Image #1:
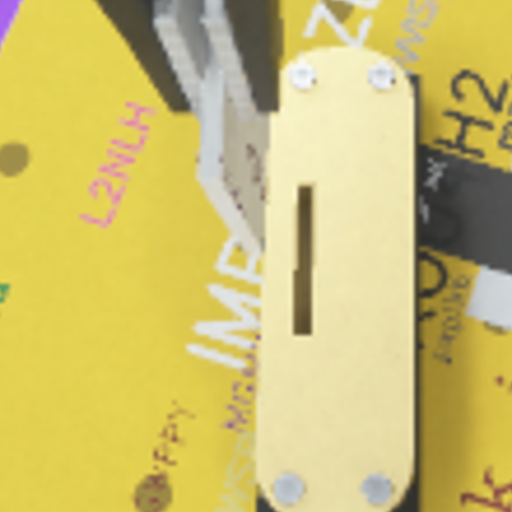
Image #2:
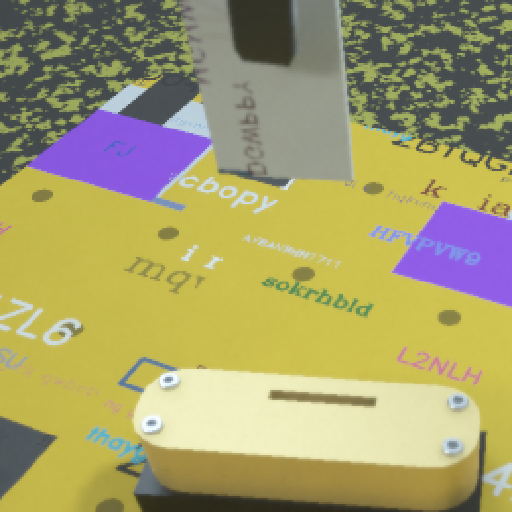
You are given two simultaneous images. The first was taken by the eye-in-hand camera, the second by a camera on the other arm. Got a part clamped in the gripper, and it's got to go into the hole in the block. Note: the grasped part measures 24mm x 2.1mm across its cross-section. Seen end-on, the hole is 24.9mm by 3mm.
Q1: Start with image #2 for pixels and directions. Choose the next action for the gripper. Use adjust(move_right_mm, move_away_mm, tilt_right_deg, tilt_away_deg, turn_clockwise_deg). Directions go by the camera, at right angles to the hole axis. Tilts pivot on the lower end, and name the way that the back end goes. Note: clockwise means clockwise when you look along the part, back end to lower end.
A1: adjust(0.0, 0.0, 0, 0, 0)
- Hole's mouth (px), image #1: (304, 257)
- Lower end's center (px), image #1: (259, 153)
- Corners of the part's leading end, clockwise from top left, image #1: (255, 58), (272, 58), (264, 254), (246, 254)
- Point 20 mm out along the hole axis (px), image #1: (292, 229)
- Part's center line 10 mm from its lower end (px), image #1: (248, 127)
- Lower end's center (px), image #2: (286, 175)
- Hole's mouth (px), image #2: (322, 398)
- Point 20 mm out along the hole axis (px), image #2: (312, 334)
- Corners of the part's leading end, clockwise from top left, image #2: (221, 167), (354, 176), (352, 183), (218, 173)
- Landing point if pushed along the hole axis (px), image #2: (322, 398)
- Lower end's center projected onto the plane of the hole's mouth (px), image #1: (304, 258)
